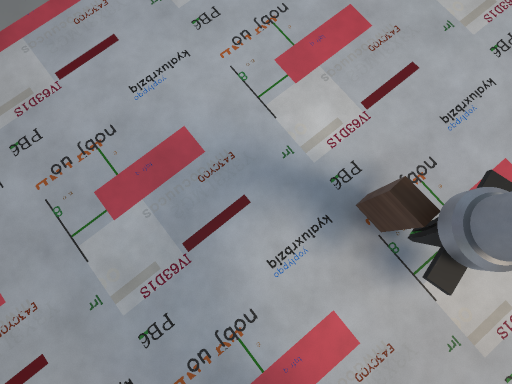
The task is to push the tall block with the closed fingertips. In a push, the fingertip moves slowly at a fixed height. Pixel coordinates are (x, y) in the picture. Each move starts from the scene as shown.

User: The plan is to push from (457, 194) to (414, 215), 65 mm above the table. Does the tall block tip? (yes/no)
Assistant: yes

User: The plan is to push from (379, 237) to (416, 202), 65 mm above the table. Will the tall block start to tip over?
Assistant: Yes.
